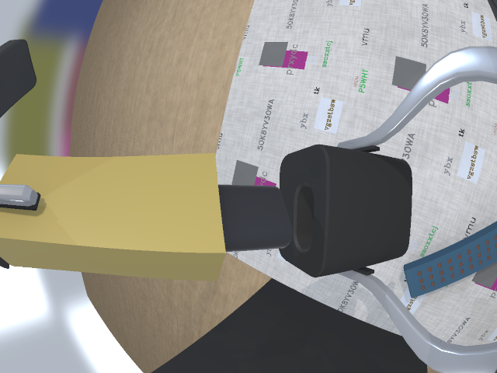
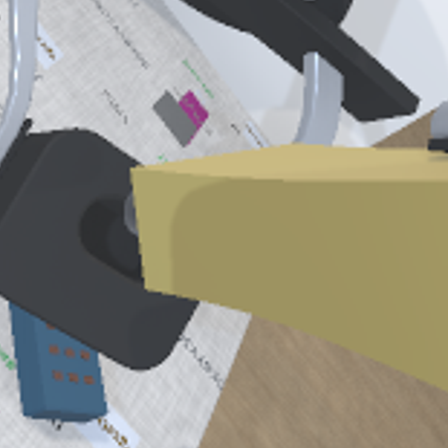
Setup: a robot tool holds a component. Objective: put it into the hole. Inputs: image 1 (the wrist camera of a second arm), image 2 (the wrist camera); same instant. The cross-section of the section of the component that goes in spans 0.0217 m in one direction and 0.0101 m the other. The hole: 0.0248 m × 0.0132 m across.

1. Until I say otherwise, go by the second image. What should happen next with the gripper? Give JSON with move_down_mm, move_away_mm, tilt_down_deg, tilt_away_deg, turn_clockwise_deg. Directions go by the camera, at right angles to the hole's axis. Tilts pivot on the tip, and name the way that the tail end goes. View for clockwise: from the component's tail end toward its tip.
{"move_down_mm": 8.8, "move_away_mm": -1.3, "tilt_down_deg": -1, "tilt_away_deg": 0, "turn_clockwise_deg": 40}
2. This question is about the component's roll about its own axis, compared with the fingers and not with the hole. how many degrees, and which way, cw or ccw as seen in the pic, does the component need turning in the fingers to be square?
10° cw
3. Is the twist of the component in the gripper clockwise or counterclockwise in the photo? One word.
counterclockwise
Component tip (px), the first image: (280, 215)
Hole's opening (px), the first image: (302, 217)
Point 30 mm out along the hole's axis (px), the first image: (223, 219)
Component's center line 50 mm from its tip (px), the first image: (116, 215)
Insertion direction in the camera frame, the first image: [0.95, 0.03, 0.31]
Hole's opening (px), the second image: (132, 243)
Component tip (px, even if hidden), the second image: (172, 206)
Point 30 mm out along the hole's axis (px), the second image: (197, 258)
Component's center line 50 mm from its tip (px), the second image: (322, 226)
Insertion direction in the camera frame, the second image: [-0.39, 0.01, 0.92]
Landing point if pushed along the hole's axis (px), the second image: (145, 203)
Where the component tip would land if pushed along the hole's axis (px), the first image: (315, 214)
